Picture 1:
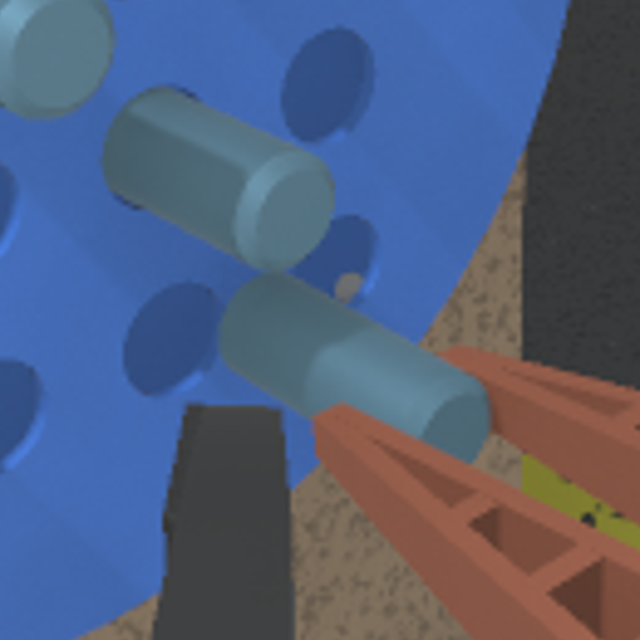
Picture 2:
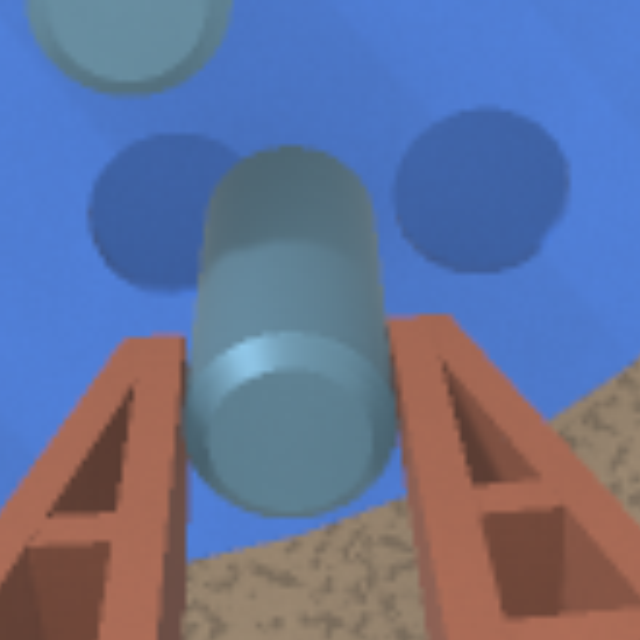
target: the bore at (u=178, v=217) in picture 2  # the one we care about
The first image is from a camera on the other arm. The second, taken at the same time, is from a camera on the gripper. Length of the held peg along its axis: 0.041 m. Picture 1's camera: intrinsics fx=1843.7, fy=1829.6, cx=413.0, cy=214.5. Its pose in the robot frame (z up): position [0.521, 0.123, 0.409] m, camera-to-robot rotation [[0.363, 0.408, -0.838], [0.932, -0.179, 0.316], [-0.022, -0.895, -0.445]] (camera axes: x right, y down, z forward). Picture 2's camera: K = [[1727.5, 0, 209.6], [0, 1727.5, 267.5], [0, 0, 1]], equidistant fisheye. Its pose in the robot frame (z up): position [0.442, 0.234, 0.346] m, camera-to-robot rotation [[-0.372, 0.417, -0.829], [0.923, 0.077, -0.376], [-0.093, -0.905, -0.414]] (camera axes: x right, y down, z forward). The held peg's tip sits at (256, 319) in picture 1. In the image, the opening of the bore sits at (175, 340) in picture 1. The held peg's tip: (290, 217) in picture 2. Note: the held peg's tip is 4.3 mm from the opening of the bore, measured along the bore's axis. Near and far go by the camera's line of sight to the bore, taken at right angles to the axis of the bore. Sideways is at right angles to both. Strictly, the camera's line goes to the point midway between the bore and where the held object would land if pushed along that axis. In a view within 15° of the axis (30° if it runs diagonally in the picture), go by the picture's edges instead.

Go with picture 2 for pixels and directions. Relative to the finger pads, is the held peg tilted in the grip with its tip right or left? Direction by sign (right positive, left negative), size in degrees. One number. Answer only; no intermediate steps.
2
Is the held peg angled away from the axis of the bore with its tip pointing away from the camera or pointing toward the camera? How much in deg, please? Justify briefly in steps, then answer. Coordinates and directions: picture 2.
If it were straight, the held peg would be seen about 23° from end-on
It's seen about 23° from end-on
Its rear end leans 23 - 23 = 0°
=> 0 degrees
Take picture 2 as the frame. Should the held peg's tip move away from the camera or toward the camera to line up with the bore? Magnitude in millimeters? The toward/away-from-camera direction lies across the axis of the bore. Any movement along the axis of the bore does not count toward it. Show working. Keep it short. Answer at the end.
Picture 2: tip at (290, 217), bore at (178, 217)
Picture 1: tip at (256, 319), bore at (175, 340)
Let g be the gap along the axis, d the offset away from picture 2's camera, and s the offset to the right in picture 2
s ≈ 10.5 mm
In picture 2 it looks -0.8 mm out along the axis: 0.39 g + 0.92 d - 0.08 s = -0.8
In picture 1 it looks 7.9 mm out along the axis: 0.69 g + 0.48 d + 0.55 s = 7.9
Solving: g = 4.3 mm, d = -1.8 mm
=> away, 1.8 mm
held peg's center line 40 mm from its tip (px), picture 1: (448, 434)
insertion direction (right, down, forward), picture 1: [-0.67, -0.32, 0.67]
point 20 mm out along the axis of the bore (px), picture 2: (170, 309)
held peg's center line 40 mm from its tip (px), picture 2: (289, 434)
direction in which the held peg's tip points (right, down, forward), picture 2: [0.04, -0.41, 0.91]
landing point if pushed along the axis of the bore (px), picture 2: (289, 199)
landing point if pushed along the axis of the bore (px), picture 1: (236, 308)
